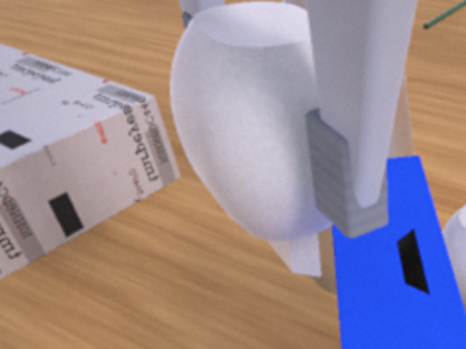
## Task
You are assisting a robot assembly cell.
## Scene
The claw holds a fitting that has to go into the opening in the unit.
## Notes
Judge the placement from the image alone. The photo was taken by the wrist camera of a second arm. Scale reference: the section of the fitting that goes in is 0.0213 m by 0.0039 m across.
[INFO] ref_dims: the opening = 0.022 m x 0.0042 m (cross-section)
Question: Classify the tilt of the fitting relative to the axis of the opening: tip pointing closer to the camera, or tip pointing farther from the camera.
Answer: closer
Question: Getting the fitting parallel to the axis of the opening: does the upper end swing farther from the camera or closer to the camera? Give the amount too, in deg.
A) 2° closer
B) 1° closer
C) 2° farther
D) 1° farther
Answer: A
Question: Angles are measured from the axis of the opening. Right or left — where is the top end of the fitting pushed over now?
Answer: It is pushed over to the right.
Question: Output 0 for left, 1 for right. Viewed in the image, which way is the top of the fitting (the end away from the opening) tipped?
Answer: 1
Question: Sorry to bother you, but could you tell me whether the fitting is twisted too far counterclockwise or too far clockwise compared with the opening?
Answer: Counterclockwise
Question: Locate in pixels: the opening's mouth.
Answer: (411, 260)
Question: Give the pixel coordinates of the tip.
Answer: (288, 252)
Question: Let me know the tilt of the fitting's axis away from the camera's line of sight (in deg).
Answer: 56
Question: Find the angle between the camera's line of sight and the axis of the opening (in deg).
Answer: 52
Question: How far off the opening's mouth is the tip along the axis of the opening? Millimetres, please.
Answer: 5 mm
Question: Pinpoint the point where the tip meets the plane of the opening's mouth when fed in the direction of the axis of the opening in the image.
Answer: (292, 272)
